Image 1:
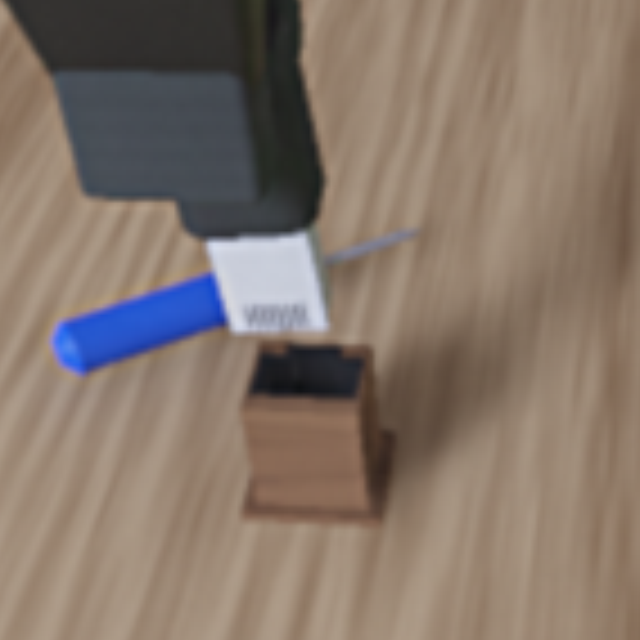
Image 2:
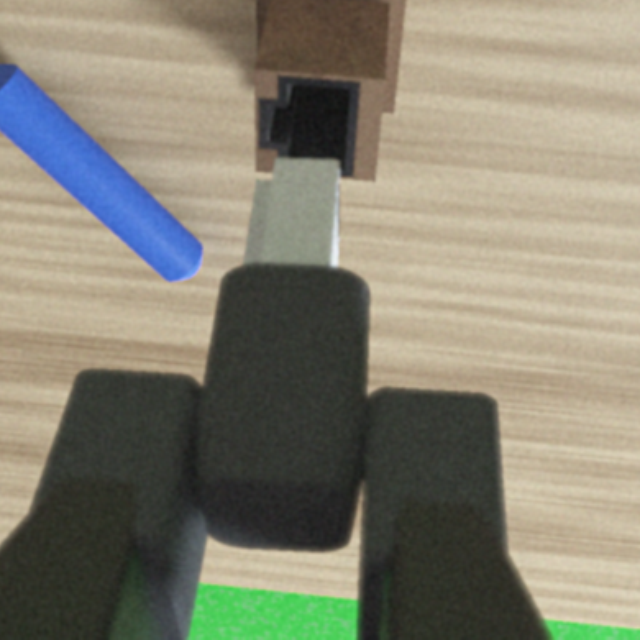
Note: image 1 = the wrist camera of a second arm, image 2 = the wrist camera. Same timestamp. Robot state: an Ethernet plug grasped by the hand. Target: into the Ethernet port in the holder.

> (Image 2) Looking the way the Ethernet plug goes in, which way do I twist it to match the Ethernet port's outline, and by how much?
Clockwise, 2°
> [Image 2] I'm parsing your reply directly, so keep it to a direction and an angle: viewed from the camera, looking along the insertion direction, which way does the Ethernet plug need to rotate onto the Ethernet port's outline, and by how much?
clockwise 2°
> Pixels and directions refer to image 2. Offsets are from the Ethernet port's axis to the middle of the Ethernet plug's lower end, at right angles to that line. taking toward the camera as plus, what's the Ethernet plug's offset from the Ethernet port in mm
-2 mm
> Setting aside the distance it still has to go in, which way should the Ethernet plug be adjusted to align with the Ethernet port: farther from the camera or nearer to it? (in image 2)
Nearer
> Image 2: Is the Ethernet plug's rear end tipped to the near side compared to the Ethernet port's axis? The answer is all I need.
No
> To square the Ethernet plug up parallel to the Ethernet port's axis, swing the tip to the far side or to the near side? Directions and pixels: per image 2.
Far side
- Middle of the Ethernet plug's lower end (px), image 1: (284, 315)
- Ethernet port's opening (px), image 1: (307, 376)
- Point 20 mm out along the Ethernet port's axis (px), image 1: (288, 238)
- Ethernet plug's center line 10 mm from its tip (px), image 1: (265, 244)
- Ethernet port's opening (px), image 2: (317, 128)
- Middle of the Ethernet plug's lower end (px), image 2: (308, 195)
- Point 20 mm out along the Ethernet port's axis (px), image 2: (299, 257)
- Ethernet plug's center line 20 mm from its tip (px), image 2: (292, 356)
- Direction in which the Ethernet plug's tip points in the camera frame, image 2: [0.05, -0.72, 0.69]
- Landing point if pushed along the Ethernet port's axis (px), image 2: (316, 140)
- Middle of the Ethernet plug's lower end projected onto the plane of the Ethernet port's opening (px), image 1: (293, 375)
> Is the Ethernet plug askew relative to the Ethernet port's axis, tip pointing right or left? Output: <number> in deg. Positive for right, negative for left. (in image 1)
5
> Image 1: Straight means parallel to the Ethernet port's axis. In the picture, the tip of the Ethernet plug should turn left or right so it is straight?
left
